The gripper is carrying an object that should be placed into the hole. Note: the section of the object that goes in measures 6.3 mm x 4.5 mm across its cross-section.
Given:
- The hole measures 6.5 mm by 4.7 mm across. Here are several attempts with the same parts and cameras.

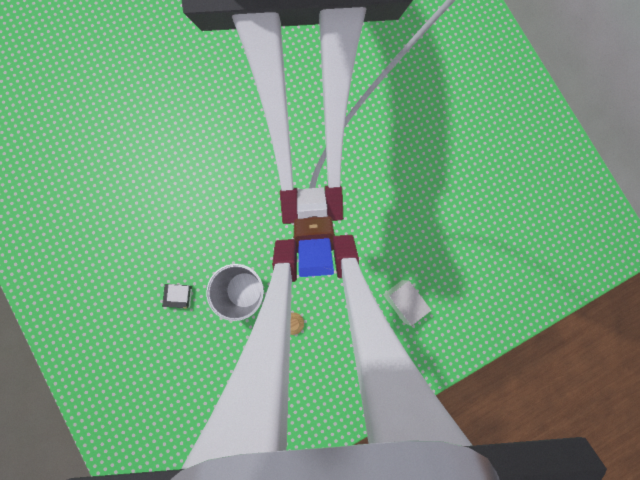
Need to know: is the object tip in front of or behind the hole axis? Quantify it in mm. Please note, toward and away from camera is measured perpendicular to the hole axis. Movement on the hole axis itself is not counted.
In front, 0.1 mm
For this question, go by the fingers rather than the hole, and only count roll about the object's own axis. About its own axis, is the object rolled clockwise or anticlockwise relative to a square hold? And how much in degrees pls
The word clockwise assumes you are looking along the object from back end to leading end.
0.0 deg
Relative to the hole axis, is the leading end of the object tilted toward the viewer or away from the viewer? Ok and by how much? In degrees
Away, 0.1 deg
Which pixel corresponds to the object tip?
(313, 221)
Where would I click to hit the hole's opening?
(313, 220)
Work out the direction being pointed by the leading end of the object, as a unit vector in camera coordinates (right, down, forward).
[-0.04, -0.51, 0.86]

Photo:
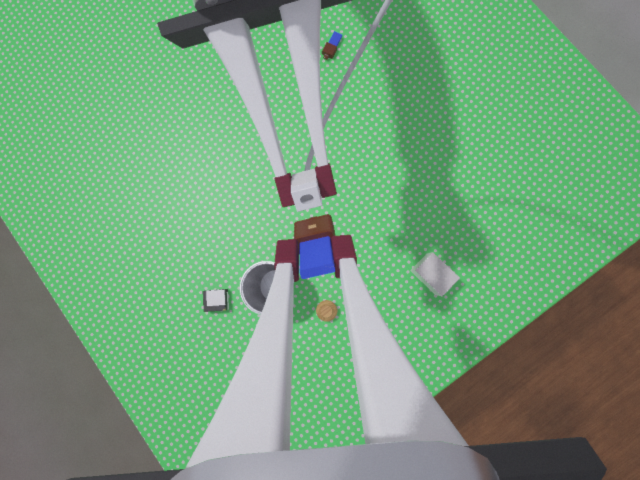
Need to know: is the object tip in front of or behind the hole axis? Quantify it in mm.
Behind, 2.4 mm
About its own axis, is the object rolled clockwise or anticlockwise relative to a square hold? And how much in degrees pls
Anticlockwise, 10.0 deg
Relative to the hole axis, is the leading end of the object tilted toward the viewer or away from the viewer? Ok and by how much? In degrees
0.0 deg
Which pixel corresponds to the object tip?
(314, 220)
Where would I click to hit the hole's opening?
(306, 199)
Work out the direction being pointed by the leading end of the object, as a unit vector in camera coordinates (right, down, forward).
[-0.04, -0.51, 0.86]

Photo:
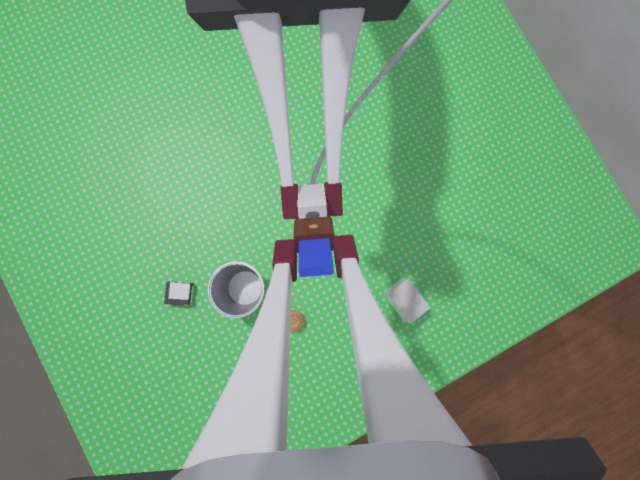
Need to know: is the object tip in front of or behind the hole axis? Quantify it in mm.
0.0 mm
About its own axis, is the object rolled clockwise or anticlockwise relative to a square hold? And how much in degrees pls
0.0 deg
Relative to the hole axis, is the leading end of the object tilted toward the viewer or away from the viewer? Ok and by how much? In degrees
0.0 deg
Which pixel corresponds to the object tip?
(313, 221)
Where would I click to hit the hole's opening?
(312, 216)
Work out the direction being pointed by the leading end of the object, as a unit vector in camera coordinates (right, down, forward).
[-0.04, -0.51, 0.86]

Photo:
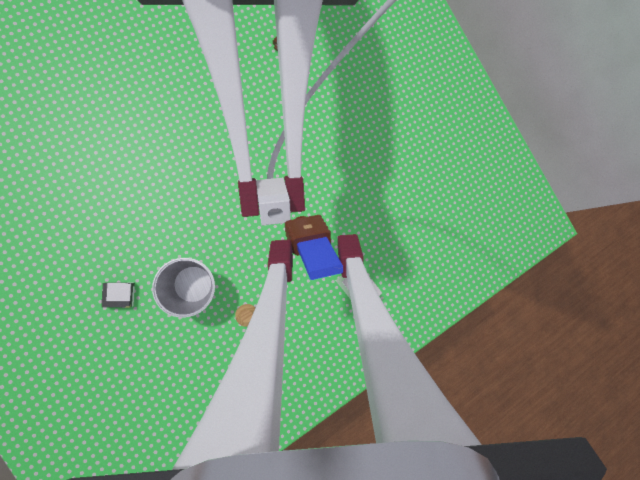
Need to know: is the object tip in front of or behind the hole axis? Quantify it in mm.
Behind, 6.2 mm
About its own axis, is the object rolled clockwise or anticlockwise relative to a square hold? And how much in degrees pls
Clockwise, 0.3 deg
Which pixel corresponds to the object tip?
(300, 220)
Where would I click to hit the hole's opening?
(275, 213)
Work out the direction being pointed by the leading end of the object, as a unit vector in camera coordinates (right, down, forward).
[-0.28, -0.53, 0.80]

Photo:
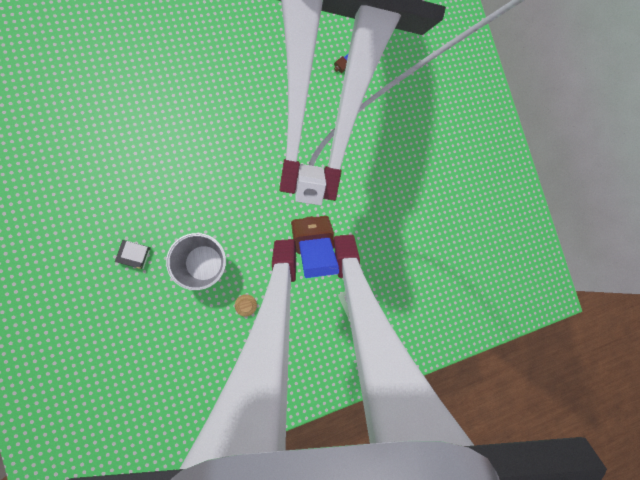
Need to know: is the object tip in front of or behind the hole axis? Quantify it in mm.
Behind, 5.9 mm
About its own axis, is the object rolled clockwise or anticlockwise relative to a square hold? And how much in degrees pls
Clockwise, 0.1 deg
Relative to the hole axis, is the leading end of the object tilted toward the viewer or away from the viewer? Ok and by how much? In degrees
Toward, 1.1 deg
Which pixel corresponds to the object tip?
(309, 220)
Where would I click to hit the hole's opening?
(310, 193)
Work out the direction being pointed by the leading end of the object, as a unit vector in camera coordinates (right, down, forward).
[-0.14, -0.52, 0.85]

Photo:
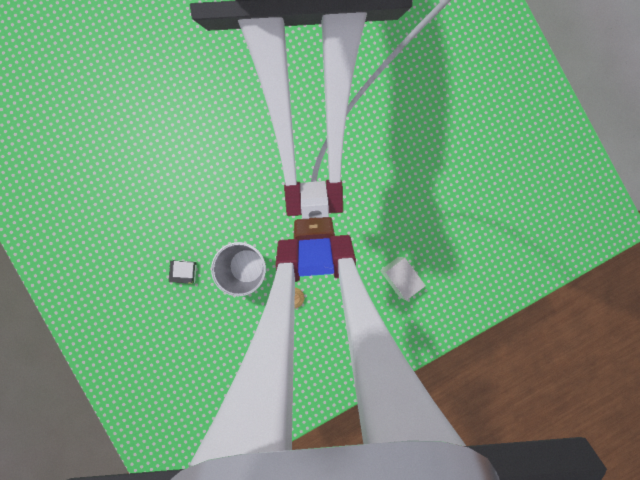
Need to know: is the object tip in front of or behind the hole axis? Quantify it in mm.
In front, 4.5 mm
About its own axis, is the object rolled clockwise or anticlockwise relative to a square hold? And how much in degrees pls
0.0 deg
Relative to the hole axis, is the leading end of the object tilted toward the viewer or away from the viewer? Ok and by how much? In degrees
Away, 6.1 deg
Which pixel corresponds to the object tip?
(313, 221)
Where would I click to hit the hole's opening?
(315, 214)
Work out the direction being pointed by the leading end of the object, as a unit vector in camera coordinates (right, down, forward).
[-0.04, -0.49, 0.87]

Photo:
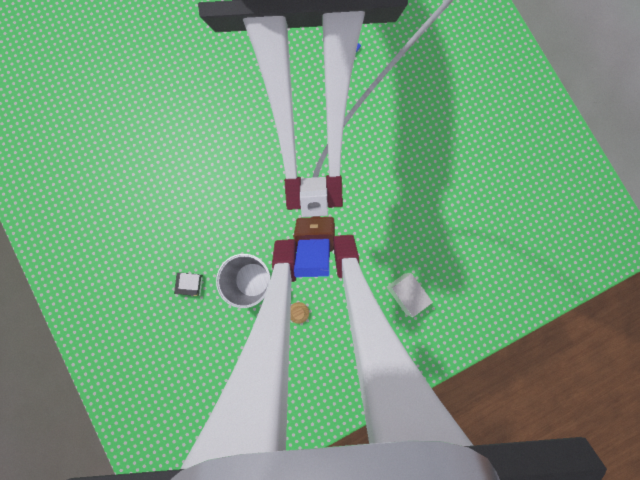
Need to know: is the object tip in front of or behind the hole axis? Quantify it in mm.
In front, 1.5 mm
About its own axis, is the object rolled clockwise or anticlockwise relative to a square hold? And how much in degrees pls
0.0 deg
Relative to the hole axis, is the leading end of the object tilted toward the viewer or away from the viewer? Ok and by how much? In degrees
Toward, 0.8 deg
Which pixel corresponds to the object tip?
(316, 220)
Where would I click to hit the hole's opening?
(314, 206)
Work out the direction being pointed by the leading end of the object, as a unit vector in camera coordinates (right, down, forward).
[0.03, -0.53, 0.85]

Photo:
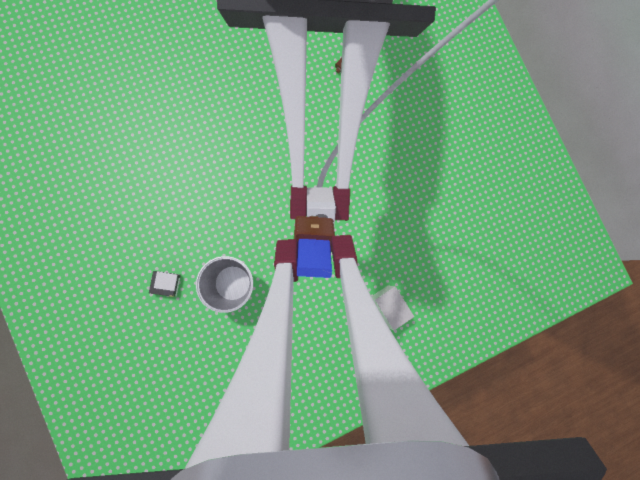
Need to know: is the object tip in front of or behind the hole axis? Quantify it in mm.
In front, 3.4 mm
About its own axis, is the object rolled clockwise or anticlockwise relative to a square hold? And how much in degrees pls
Clockwise, 8.6 deg
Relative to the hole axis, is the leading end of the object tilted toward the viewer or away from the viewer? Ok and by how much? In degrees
Toward, 1.4 deg
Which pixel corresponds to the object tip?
(313, 220)
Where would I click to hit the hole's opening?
(321, 218)
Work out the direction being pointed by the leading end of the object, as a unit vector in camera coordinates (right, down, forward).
[-0.02, -0.53, 0.85]
